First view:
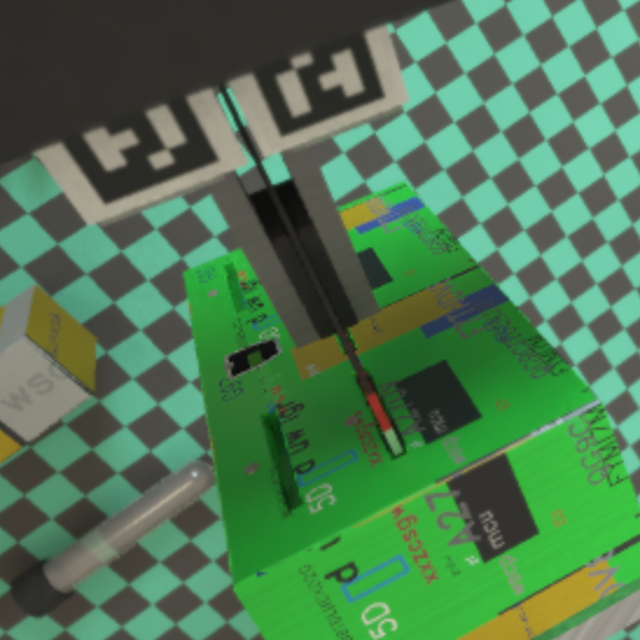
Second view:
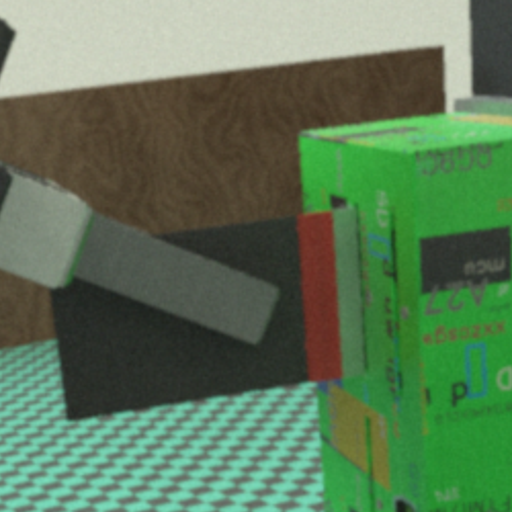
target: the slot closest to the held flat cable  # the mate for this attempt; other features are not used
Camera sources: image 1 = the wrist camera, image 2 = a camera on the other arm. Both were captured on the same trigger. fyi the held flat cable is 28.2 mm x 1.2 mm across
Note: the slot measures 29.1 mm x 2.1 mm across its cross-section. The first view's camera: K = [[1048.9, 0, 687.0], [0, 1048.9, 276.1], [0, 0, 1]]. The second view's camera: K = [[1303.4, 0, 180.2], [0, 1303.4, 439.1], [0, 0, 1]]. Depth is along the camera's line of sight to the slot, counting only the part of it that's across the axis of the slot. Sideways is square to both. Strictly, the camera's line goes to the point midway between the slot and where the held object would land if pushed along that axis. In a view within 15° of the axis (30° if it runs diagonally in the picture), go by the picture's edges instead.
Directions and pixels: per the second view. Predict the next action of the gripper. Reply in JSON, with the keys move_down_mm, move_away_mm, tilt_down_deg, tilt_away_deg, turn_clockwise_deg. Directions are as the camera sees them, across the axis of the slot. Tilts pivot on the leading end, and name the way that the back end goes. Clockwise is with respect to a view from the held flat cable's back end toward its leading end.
{"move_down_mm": 0.0, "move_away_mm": 0.0, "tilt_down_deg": 0, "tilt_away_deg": 0, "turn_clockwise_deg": 0}
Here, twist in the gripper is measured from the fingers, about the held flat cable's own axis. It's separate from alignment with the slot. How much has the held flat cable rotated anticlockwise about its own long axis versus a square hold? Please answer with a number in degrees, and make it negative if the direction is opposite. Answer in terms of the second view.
0
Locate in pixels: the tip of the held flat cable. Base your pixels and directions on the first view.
(377, 408)
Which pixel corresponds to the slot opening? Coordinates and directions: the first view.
(378, 409)
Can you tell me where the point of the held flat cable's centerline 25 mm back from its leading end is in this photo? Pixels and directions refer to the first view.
(308, 264)
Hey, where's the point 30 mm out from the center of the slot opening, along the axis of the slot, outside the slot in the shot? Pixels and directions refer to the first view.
(293, 233)
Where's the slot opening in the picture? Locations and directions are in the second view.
(360, 292)
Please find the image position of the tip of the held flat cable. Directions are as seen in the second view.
(359, 292)
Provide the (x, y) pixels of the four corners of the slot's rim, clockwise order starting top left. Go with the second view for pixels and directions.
(353, 204), (357, 205), (367, 377), (362, 374)
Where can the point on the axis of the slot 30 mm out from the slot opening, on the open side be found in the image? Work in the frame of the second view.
(186, 317)
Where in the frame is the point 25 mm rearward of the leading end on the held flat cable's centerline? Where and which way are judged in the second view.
(215, 313)
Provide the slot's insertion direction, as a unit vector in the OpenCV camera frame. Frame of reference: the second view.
[0.97, -0.16, 0.20]
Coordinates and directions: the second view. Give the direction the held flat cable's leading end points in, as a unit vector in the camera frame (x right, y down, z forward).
[0.97, -0.16, 0.20]
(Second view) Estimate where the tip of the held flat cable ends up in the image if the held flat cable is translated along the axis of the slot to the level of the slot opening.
(360, 292)
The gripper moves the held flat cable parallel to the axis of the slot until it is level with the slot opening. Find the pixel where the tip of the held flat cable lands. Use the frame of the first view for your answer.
(378, 409)
